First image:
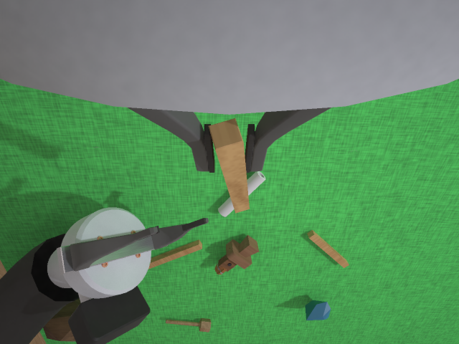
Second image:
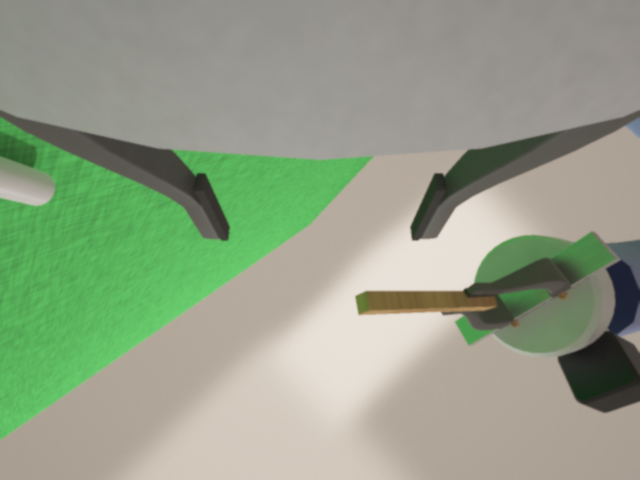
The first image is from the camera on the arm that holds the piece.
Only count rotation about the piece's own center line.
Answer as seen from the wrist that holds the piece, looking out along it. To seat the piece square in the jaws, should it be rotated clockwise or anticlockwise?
Clockwise
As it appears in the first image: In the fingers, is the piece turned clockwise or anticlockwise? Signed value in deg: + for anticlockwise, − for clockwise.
16
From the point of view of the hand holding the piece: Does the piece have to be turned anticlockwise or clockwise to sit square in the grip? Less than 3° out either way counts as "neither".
Clockwise
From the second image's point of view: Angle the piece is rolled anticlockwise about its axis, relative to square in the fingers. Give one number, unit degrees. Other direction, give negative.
-16
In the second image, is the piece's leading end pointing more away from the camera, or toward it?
Toward
